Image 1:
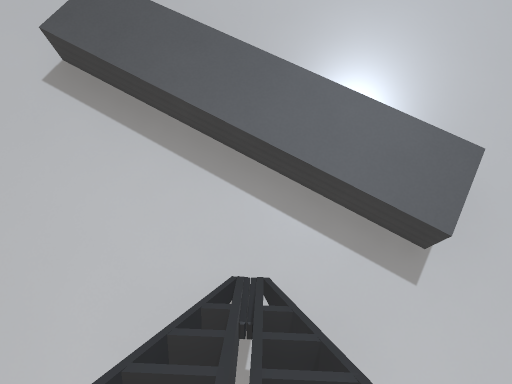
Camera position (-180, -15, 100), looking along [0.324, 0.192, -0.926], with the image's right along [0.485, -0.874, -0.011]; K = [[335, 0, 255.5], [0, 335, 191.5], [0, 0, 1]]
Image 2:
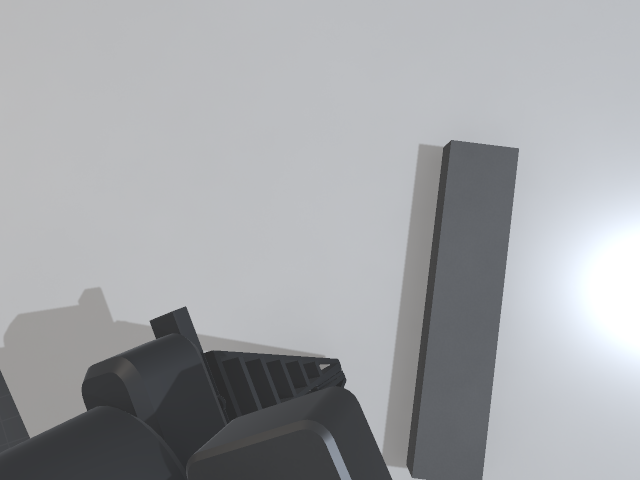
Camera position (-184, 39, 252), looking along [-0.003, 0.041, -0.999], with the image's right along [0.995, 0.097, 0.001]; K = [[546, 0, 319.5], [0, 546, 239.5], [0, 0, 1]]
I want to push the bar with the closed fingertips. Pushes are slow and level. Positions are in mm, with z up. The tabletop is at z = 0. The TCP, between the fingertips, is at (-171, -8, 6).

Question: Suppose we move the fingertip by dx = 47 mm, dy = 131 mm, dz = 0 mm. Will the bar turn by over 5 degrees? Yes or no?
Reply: No
